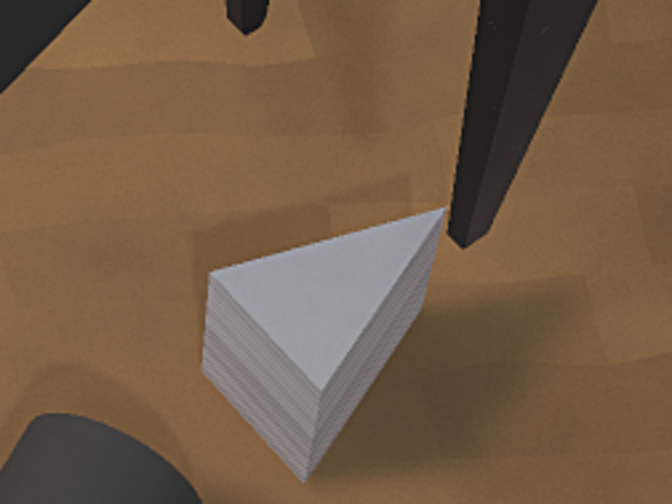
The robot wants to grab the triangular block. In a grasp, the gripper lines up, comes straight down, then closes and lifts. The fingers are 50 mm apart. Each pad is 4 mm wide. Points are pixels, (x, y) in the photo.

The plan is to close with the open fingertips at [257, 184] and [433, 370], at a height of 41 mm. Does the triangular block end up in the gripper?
No
